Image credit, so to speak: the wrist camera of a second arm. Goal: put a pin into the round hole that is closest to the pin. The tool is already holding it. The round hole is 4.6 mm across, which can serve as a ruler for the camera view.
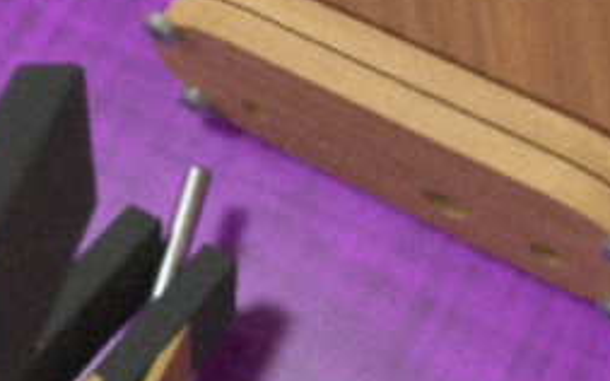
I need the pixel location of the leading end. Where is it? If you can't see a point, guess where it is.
(199, 169)
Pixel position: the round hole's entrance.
(253, 110)
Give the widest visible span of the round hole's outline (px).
30 px
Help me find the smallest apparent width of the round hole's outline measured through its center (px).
8 px
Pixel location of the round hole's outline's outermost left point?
(241, 102)
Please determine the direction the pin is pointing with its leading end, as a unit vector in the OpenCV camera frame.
[0.18, -0.83, 0.52]
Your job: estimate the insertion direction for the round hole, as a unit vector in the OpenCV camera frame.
[0.47, -0.76, 0.44]
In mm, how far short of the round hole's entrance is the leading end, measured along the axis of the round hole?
11.4 mm
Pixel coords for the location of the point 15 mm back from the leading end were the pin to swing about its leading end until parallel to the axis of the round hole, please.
(144, 253)
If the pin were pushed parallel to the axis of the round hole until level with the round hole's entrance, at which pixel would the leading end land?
(239, 108)
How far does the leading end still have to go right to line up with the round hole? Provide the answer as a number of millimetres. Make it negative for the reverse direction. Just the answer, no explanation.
1.9
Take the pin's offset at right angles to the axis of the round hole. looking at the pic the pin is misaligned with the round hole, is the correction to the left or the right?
to the right
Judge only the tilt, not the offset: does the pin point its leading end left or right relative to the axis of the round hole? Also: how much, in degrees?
left, 16°
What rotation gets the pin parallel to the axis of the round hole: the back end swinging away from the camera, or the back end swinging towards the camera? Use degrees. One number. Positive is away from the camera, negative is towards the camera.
8
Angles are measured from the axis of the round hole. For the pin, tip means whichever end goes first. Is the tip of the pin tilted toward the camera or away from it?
away
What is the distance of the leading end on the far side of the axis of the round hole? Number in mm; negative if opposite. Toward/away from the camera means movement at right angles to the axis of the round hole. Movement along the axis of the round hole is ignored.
3.6
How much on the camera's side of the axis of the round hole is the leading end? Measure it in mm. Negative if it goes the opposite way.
-3.6
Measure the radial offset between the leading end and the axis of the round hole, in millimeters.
4.0 mm
